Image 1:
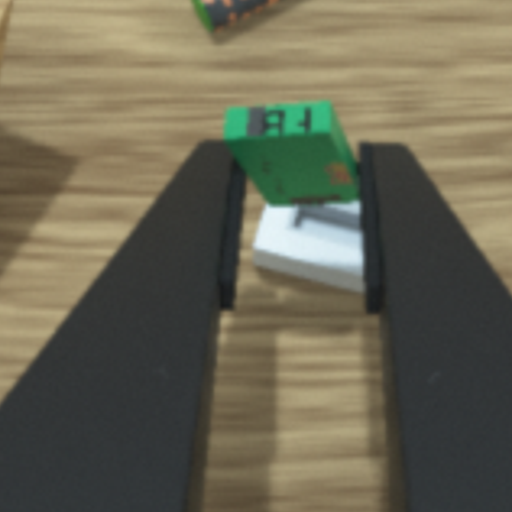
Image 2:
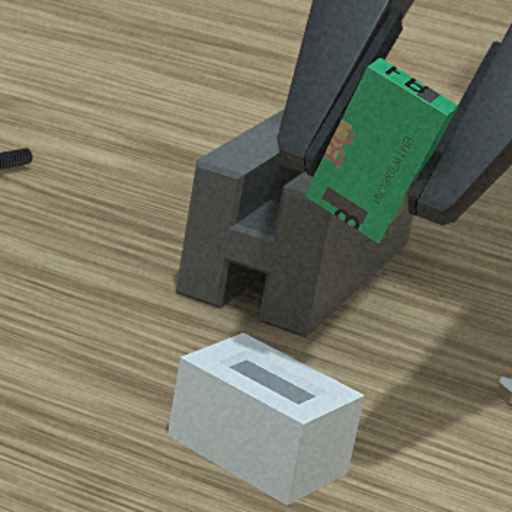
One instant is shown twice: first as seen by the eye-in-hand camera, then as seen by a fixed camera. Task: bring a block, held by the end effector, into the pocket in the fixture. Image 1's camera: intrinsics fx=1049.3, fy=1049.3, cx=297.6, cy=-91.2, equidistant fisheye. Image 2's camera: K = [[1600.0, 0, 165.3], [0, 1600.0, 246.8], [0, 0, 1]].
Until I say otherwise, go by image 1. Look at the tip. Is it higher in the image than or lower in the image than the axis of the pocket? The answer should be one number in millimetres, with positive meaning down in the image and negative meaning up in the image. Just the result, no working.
3

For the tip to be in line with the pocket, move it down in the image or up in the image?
Up

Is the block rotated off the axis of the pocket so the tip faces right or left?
Right

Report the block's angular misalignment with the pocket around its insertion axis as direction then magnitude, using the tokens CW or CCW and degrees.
CCW 14

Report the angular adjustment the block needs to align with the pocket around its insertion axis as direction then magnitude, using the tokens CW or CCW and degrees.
CW 14

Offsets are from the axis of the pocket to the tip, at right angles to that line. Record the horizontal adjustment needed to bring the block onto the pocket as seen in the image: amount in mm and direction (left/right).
6 mm right

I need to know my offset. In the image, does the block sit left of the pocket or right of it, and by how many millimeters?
Left of it, 6 mm

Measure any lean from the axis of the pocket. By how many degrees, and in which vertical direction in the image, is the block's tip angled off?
7° down

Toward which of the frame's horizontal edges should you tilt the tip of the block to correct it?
Toward the top edge
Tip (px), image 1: (316, 191)
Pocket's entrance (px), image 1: (337, 222)
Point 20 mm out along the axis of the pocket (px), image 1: (349, 193)
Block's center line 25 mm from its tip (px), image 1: (277, 121)
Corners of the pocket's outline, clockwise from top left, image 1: (301, 197), (382, 218), (375, 247), (293, 225)
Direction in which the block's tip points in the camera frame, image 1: [0.22, 0.60, 0.77]
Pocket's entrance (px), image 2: (272, 376)
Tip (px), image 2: (346, 214)
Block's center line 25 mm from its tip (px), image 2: (412, 87)
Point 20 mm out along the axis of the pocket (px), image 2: (292, 267)
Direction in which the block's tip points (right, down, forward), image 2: [-0.33, 0.75, 0.57]
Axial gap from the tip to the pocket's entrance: 31 mm
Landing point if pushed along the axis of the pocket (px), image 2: (312, 382)
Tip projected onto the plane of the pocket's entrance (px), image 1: (302, 236)
